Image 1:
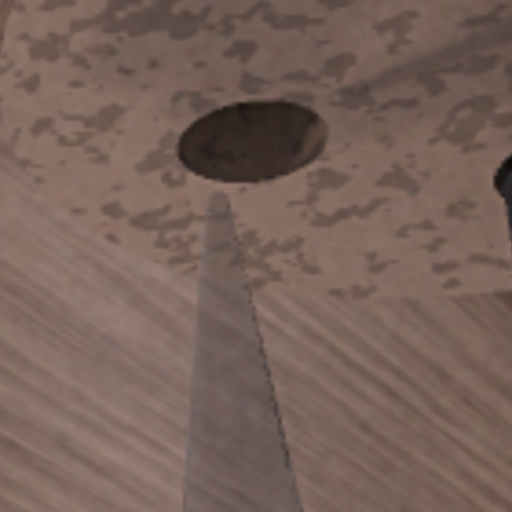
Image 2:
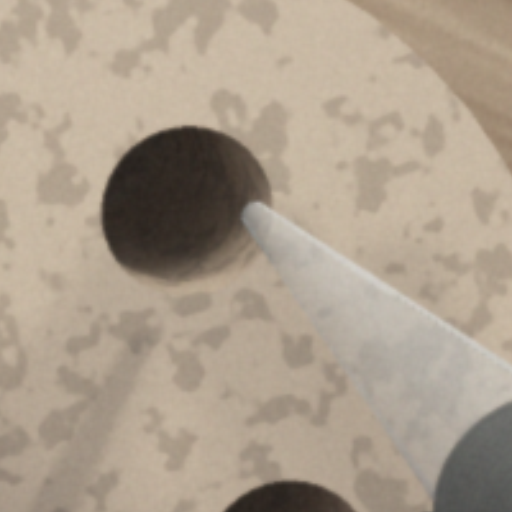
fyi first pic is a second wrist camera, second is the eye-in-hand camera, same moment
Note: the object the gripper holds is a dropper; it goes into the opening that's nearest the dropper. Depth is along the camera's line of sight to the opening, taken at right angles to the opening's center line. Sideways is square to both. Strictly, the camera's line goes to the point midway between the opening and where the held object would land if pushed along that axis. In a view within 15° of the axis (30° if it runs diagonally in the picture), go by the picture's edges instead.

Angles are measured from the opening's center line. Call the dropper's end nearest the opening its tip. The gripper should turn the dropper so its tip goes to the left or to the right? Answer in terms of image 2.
So the tip goes to the right.

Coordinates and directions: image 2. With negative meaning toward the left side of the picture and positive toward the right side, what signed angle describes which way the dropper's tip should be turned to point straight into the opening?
+7°

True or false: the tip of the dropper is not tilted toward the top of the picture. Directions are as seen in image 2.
False

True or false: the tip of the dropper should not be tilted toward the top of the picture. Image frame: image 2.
True

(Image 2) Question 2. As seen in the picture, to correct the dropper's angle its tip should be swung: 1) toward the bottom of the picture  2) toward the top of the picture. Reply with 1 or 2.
1

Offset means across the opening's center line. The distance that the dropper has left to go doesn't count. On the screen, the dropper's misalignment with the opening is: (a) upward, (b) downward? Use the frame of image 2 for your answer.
(a) upward

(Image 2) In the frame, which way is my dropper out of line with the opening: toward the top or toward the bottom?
top

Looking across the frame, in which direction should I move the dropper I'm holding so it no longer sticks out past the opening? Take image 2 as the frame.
To the left.

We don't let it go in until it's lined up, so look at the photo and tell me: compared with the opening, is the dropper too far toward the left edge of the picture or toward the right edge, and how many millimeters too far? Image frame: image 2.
Toward the right edge, 4 mm
